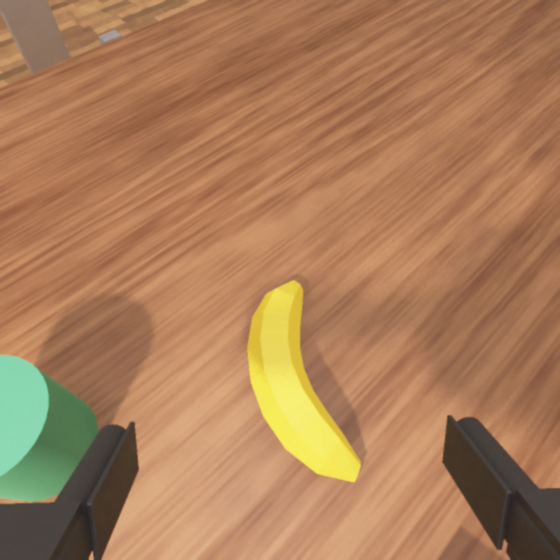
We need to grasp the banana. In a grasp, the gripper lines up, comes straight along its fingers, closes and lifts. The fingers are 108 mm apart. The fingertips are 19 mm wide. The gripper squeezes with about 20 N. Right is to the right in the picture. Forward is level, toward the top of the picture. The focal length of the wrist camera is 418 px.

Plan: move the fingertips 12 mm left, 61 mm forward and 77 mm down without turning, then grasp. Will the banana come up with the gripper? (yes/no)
yes

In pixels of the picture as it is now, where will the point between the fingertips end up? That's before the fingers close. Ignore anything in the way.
(262, 355)

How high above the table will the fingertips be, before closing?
13 mm

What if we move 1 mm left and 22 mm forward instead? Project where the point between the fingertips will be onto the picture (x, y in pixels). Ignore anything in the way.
(288, 380)

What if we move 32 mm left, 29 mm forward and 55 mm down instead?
(222, 400)
